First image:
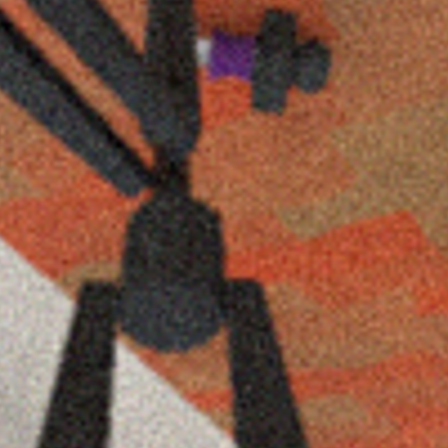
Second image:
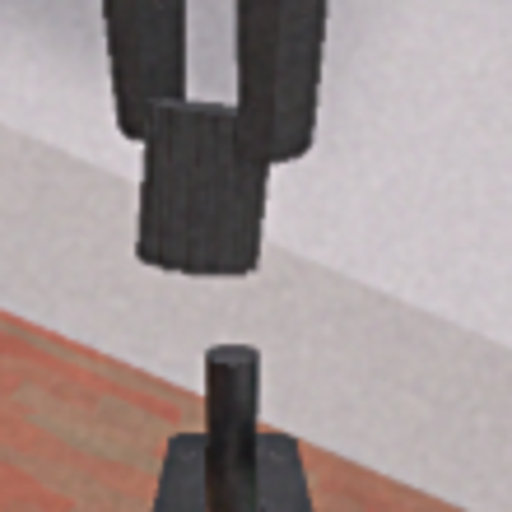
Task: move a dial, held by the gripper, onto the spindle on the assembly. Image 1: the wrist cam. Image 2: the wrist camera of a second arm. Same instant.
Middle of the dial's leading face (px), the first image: (174,230)
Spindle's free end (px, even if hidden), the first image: (171,213)
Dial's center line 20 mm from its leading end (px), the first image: (171,307)
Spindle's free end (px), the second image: (232,353)
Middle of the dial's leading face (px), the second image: (197,261)
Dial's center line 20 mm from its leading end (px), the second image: (210,124)
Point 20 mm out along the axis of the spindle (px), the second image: (231,232)
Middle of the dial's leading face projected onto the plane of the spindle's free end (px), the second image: (199,365)
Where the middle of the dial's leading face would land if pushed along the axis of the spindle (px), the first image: (174,183)
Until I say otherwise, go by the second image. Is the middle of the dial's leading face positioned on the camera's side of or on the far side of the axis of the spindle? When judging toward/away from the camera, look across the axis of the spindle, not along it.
Camera's side
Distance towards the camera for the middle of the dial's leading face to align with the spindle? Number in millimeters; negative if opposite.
-4.8
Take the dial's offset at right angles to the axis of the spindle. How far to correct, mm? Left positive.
-5.3 mm
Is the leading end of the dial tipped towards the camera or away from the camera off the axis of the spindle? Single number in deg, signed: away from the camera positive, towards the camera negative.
-4
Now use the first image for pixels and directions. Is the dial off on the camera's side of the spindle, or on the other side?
the camera's side
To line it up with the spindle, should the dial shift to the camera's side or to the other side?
the other side
